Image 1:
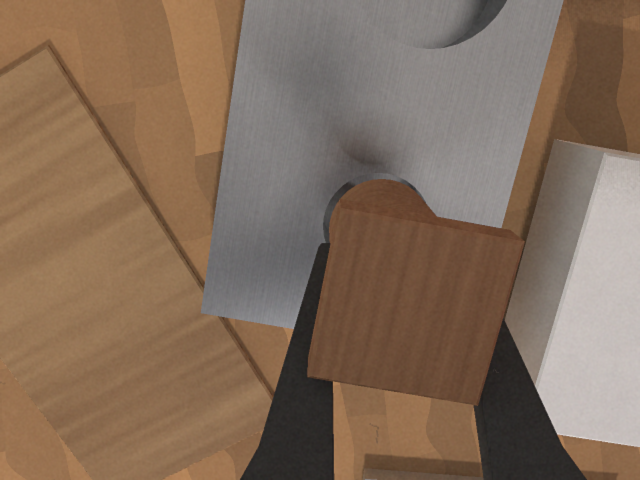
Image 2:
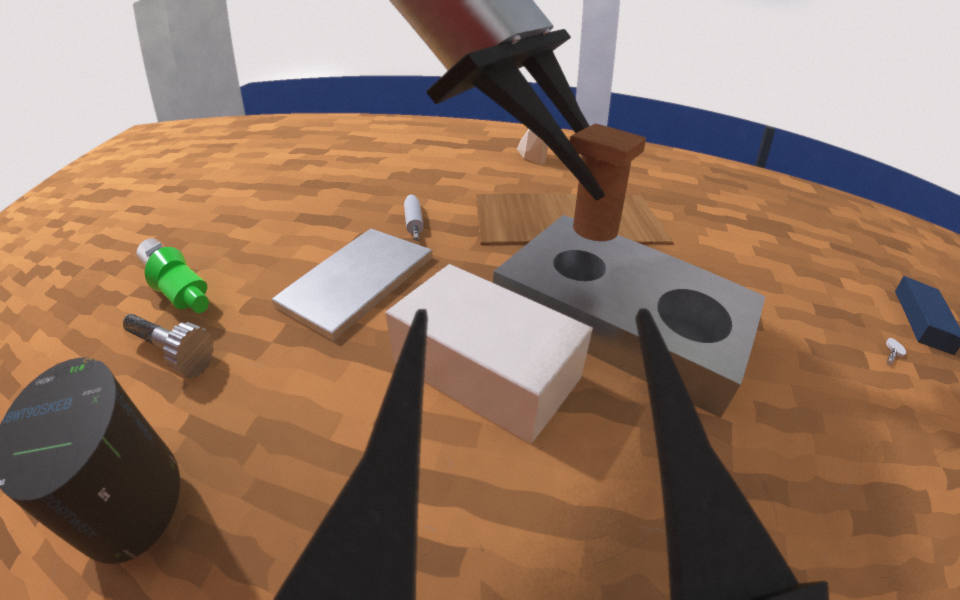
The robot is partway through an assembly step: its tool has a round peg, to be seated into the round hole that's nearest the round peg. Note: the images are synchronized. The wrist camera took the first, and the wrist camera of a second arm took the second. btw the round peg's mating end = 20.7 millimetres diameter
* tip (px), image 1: (380, 229)
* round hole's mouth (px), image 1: (376, 226)
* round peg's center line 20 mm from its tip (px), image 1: (391, 258)
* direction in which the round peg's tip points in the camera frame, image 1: [0.00, -0.26, 0.96]
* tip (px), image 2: (595, 228)
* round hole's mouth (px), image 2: (579, 264)
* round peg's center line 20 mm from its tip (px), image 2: (602, 188)
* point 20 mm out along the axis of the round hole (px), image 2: (585, 228)
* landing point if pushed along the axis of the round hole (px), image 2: (589, 266)
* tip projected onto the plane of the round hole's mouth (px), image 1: (371, 208)

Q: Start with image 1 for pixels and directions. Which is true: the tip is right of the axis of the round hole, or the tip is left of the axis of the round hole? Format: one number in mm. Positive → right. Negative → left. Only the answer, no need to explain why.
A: -1

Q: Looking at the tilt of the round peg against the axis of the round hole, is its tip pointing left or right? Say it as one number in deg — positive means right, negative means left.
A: 0

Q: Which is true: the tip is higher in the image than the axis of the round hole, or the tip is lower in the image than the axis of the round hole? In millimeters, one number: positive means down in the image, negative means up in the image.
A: -4

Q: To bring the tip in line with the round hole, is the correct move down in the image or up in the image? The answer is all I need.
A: down

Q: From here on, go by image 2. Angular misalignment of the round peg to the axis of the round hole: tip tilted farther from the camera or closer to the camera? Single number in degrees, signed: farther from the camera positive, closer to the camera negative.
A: 0

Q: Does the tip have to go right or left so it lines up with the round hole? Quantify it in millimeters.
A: 5 mm left

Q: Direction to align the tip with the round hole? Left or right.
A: left
